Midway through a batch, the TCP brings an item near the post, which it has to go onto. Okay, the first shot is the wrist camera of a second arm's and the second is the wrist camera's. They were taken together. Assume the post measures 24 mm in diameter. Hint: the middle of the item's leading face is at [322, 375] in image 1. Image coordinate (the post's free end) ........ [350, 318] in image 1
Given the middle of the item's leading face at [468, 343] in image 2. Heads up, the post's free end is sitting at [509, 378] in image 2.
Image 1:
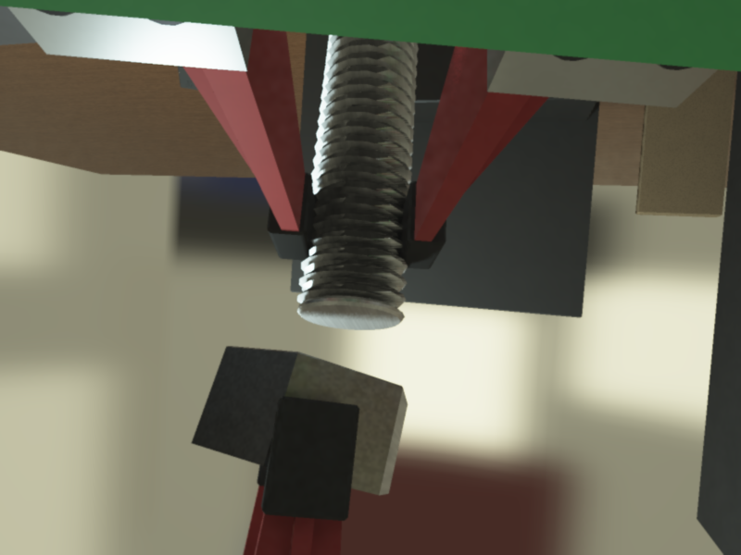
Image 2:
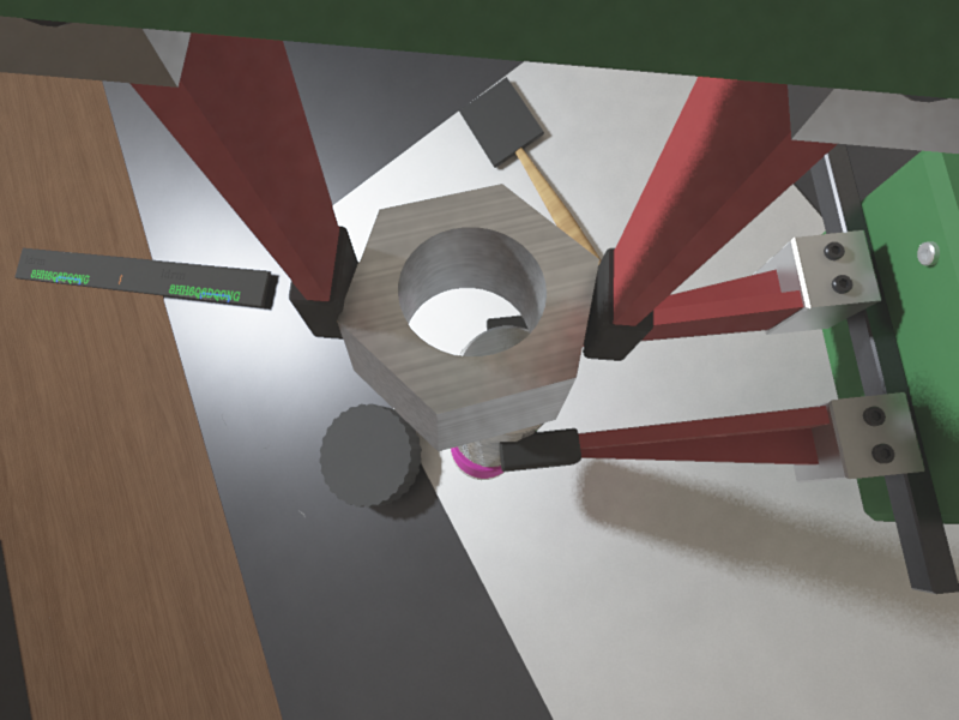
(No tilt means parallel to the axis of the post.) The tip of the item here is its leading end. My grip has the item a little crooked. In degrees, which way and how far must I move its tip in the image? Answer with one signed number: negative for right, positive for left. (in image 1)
10°

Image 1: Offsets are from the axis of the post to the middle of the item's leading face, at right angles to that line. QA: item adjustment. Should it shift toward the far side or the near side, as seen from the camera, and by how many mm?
Near side, 8.5 mm

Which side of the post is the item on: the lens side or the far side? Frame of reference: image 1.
the far side

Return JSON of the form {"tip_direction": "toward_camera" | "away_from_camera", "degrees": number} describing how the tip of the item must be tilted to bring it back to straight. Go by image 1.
{"tip_direction": "toward_camera", "degrees": 2}

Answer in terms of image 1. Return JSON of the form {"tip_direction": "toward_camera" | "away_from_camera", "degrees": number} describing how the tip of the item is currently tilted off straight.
{"tip_direction": "away_from_camera", "degrees": 2}
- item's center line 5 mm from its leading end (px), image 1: [316, 397]
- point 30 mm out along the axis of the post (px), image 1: [337, 465]
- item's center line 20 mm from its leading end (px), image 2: [472, 290]
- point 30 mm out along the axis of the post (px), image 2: [524, 339]
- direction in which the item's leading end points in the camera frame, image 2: [-0.05, 0.41, 0.91]
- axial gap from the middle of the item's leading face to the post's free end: 11.6 mm
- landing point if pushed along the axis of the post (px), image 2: [467, 357]
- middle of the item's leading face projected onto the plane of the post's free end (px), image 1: [327, 325]
